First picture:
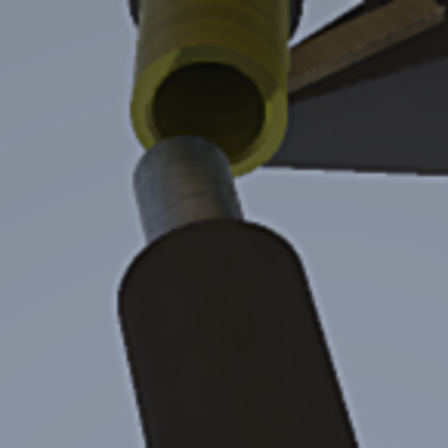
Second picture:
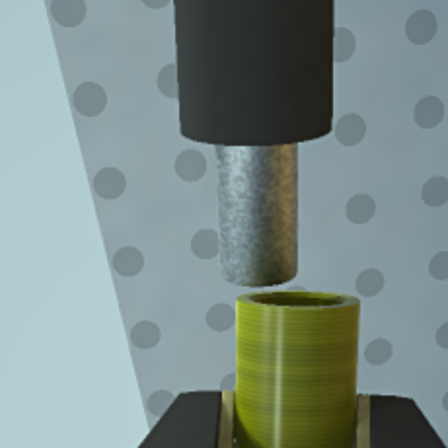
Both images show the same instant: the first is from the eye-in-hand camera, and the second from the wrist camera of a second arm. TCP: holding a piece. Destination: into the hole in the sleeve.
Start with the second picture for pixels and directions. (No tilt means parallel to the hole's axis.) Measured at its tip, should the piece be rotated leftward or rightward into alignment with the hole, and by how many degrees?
Leftward, 2°
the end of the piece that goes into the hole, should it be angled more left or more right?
left
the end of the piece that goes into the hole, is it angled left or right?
right
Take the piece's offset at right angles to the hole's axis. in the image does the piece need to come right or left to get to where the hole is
right
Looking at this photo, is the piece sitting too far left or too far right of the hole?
It's sitting too far left.
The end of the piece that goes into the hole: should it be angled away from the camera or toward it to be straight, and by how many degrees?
Toward the camera, 12°
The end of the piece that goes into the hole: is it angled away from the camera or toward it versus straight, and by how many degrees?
Away from the camera, 12°
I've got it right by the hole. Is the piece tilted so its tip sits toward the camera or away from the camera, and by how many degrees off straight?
Tip away from the camera, 12°
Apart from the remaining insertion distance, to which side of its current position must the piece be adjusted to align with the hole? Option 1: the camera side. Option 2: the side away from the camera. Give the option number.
1
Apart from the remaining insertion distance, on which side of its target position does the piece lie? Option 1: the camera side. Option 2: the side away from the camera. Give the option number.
2
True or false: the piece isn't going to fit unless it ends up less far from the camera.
True
